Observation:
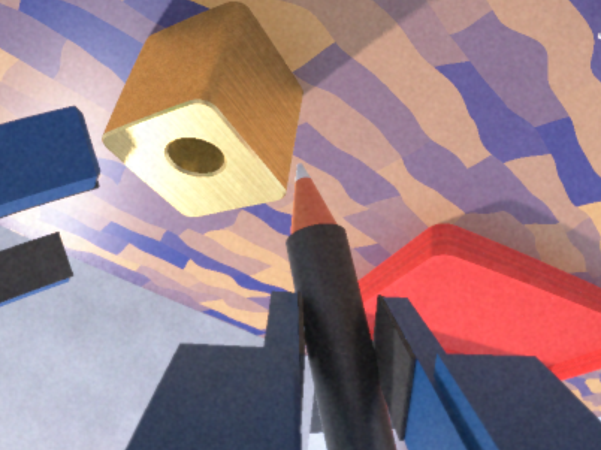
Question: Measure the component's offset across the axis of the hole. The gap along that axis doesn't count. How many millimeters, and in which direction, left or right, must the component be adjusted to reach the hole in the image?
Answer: 25.4 mm, left
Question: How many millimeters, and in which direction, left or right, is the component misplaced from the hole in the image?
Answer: 25.4 mm, right
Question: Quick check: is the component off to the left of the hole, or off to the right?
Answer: It's off to the right.
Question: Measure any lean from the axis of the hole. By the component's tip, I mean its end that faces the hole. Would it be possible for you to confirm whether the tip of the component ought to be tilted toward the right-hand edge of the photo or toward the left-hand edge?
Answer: It ought to be tilted toward the right-hand edge.
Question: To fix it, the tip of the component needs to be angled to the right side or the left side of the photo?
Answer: It needs to be angled to the right side.
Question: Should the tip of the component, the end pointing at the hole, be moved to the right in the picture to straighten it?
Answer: Yes
